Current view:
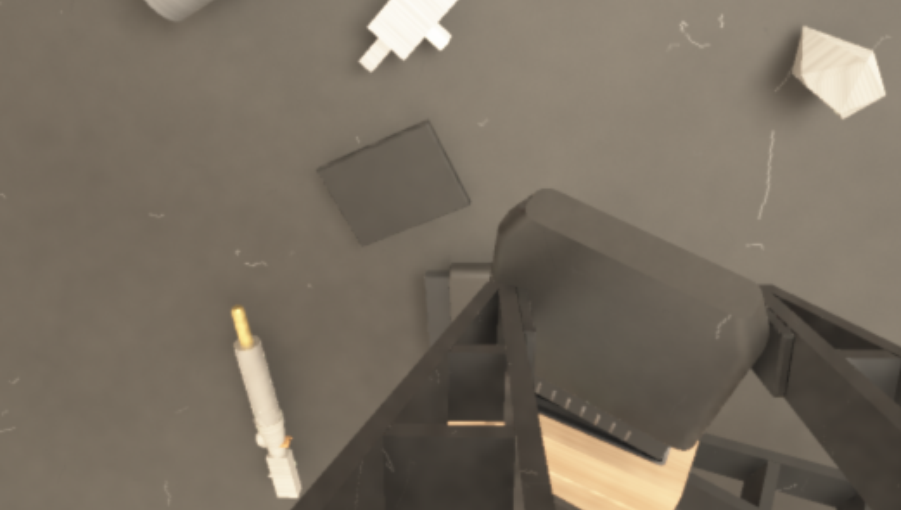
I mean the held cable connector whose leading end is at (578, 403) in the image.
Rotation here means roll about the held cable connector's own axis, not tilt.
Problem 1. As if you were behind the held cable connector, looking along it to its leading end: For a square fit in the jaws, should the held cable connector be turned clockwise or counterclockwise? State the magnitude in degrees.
counterclockwise, 30°
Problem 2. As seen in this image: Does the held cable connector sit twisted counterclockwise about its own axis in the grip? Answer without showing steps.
no
